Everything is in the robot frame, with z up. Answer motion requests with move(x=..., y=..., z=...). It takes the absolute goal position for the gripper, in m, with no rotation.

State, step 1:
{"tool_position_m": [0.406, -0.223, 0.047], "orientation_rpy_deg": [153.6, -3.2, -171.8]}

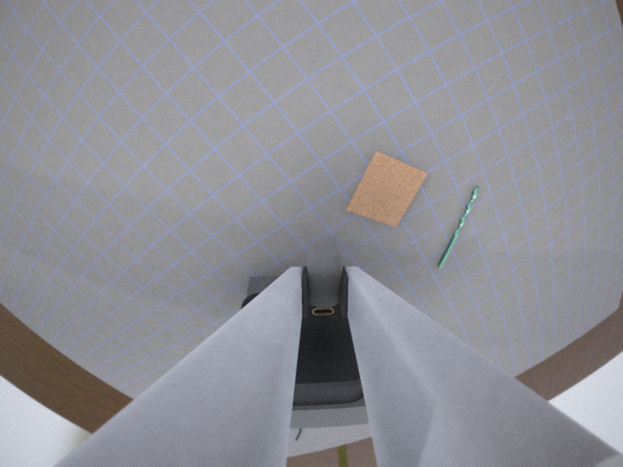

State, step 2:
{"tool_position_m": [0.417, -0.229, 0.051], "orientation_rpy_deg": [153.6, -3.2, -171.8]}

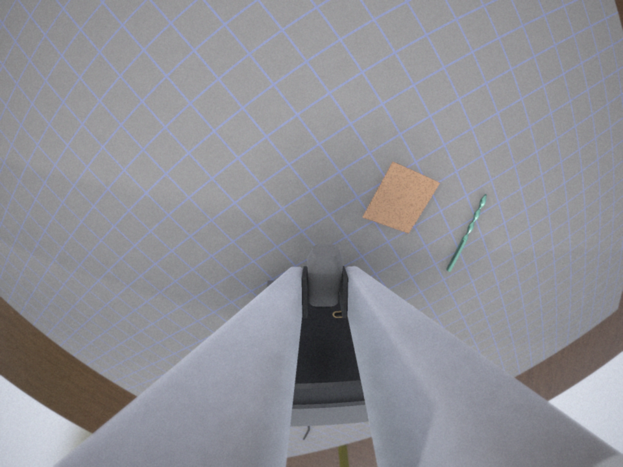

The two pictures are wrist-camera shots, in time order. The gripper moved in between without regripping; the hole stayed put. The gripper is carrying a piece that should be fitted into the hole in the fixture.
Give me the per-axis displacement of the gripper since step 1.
[0.011, -0.006, 0.004]
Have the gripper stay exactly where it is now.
move(x=0.417, y=-0.229, z=0.051)
